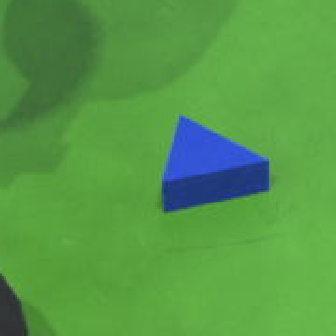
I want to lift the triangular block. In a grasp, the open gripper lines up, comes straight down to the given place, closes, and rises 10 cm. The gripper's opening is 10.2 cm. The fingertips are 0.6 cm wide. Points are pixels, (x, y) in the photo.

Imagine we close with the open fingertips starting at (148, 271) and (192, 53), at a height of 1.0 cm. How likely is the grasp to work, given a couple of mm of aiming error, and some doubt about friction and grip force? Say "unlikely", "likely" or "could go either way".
could go either way
